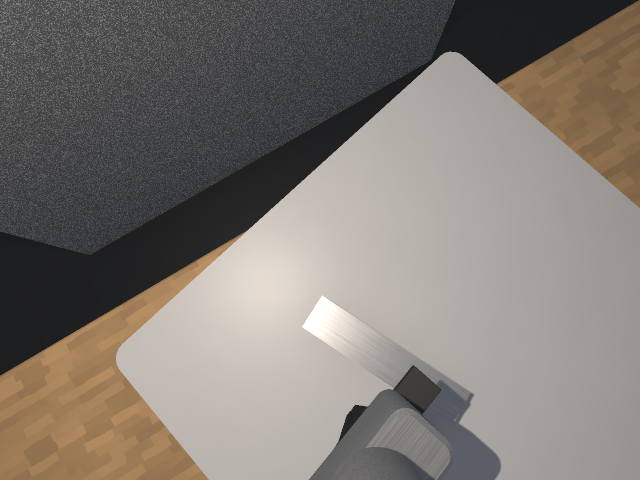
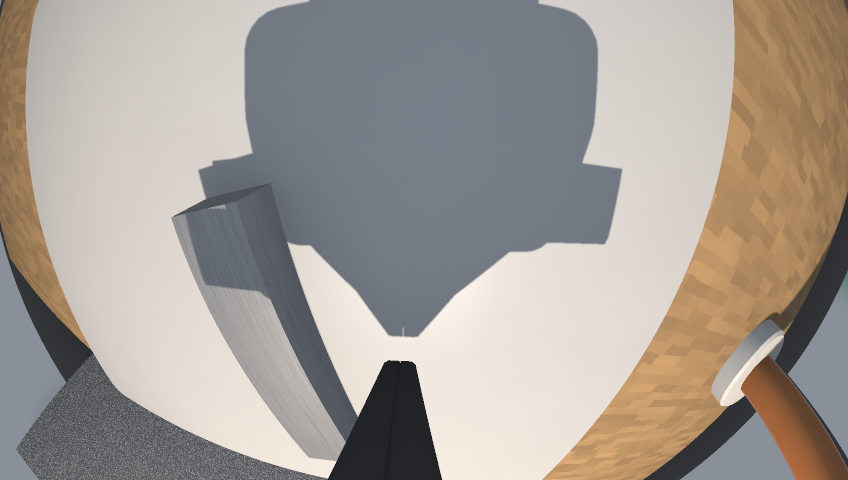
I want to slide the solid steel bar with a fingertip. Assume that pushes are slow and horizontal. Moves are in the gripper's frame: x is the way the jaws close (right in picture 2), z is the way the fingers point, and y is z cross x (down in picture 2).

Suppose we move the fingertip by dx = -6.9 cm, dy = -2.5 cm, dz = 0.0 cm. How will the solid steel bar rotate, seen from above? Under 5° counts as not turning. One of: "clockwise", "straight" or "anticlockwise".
anticlockwise
